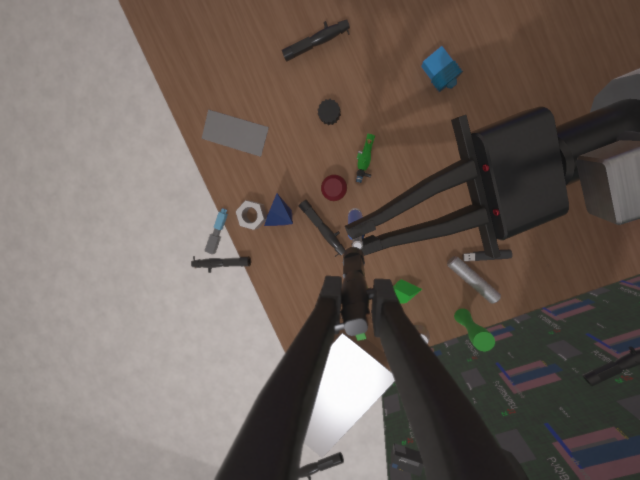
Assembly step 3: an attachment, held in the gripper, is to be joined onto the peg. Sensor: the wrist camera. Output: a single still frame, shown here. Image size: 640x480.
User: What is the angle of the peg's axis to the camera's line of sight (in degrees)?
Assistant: 18°
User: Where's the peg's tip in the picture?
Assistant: (357, 246)
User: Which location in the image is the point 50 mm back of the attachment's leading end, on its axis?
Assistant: (354, 292)
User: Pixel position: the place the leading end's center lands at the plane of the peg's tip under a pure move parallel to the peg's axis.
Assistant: (353, 245)
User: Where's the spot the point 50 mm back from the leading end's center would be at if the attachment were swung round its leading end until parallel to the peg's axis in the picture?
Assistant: (354, 292)
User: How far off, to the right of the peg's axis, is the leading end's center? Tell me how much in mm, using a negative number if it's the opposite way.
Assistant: -3.1
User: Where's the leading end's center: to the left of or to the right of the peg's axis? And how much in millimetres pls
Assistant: left, 3.1 mm
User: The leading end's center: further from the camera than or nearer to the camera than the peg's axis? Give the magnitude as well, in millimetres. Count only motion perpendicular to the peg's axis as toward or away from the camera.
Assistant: nearer, 0.7 mm
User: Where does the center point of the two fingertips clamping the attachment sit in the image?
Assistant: (356, 295)
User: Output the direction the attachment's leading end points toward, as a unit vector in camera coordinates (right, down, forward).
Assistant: [0.09, -0.29, 0.95]
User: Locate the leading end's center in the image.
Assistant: (353, 256)
